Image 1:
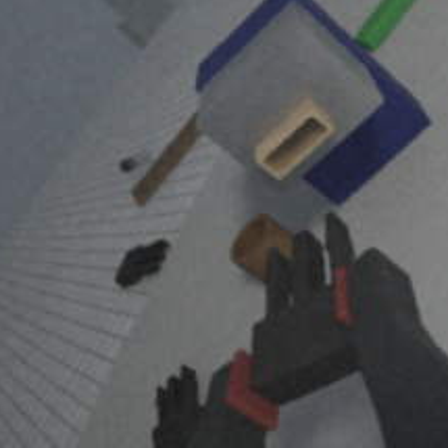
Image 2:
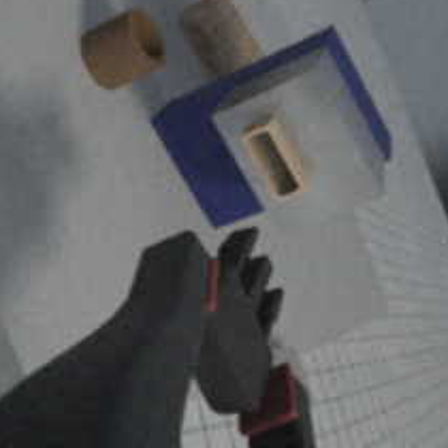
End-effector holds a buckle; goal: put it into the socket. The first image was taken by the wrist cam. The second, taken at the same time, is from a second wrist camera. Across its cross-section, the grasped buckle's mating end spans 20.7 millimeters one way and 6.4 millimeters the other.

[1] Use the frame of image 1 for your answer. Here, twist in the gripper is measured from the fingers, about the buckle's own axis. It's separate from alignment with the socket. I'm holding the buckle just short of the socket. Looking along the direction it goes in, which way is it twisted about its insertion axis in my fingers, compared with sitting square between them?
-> Clockwise
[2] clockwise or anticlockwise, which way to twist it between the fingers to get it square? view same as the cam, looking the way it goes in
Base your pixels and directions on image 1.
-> anticlockwise
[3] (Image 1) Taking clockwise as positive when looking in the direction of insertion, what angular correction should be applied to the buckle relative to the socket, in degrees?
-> -7.3°
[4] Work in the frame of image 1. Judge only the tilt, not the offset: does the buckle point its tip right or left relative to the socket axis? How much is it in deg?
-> right, 5.2 degrees
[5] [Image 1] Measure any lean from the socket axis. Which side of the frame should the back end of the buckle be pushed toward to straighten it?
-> Right
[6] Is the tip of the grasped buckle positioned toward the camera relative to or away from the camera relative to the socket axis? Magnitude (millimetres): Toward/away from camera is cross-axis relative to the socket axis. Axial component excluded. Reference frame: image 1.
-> toward, 6.2 mm
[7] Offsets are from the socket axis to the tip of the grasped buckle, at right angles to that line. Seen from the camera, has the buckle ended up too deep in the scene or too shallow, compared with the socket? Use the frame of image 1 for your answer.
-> Too shallow
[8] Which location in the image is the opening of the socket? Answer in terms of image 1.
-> [295, 145]
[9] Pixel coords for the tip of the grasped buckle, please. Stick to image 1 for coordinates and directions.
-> [307, 239]
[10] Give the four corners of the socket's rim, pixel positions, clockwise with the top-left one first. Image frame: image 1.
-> [261, 161], [311, 114], [329, 130], [279, 175]
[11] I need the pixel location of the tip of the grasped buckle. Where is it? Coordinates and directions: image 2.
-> [258, 263]
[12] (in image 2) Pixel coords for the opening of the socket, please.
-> [273, 164]
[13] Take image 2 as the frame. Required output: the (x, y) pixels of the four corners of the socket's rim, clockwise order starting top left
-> [244, 138], [267, 129], [301, 189], [278, 197]
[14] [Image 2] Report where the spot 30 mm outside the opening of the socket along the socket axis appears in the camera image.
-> [253, 210]
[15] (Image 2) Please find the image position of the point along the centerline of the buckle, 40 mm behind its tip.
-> [210, 364]
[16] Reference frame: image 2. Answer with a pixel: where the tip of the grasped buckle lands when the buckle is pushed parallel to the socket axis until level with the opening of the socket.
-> [293, 164]
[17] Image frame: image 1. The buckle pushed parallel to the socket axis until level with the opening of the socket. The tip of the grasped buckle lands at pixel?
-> [287, 129]
